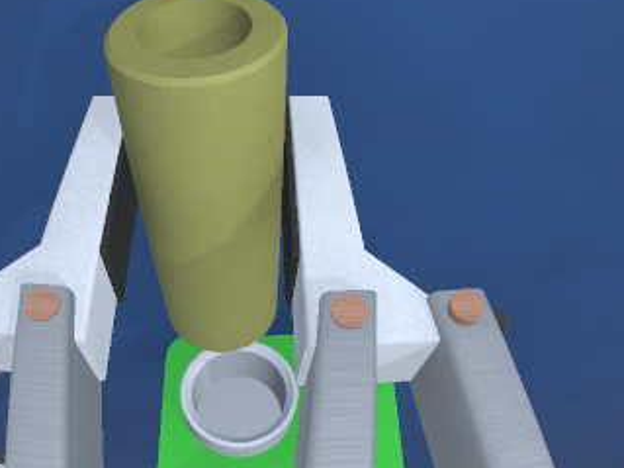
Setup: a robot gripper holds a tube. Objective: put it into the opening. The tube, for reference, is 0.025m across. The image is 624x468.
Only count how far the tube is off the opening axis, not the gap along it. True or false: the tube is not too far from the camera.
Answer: False
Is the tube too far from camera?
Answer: Yes
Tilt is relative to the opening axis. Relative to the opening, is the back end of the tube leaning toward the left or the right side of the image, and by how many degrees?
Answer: Toward the left side, 1.7 degrees
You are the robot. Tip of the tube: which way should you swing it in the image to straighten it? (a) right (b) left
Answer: b
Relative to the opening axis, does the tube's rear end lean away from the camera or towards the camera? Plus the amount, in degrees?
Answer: away, 1.6°
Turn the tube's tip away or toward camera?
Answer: away
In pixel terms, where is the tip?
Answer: x=222, y=303
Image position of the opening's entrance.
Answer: x=238, y=390
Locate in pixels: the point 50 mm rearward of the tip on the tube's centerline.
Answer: x=205, y=143
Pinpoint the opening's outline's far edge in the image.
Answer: x=237, y=348
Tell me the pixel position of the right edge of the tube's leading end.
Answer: x=276, y=300
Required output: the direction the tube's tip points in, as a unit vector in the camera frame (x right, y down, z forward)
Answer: [0.03, 0.71, 0.71]
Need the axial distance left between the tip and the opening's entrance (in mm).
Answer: 43.1 mm
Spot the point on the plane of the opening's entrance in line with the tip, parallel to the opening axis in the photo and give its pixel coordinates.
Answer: x=225, y=371
